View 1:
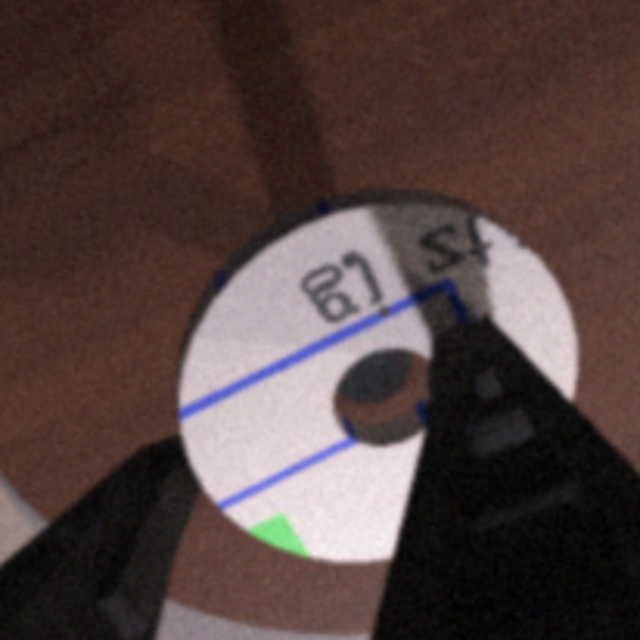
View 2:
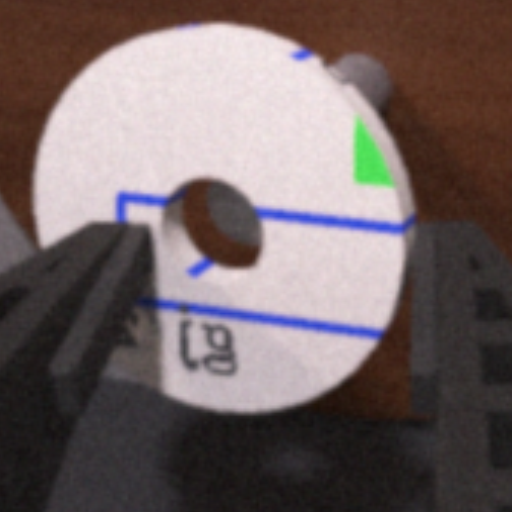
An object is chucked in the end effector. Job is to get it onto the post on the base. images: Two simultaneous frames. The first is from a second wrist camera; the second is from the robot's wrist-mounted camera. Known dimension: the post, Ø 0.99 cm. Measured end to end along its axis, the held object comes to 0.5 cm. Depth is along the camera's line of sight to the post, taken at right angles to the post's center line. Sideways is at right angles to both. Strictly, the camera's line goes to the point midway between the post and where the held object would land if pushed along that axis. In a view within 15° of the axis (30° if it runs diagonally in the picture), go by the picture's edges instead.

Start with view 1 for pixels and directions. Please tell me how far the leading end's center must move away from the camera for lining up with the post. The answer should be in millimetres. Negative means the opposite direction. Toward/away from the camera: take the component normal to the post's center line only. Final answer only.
-0.3
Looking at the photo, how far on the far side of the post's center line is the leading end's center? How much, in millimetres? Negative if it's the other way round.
0.3
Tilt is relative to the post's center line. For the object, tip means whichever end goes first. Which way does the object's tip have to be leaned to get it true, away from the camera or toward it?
Away
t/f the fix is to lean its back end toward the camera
true
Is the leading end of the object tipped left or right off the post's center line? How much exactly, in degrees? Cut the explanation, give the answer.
Left, 1°
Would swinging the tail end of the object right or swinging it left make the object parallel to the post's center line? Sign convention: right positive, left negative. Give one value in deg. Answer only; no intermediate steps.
-1
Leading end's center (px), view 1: (377, 376)
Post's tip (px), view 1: (369, 363)
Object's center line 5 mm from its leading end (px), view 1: (388, 398)
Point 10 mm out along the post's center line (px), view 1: (383, 394)
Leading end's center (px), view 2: (230, 219)
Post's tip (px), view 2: (246, 207)
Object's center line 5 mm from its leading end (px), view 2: (211, 231)
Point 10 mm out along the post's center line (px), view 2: (210, 246)
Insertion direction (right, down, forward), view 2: [0.25, -0.48, 0.84]
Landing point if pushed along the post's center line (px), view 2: (244, 205)
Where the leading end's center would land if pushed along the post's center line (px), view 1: (372, 365)
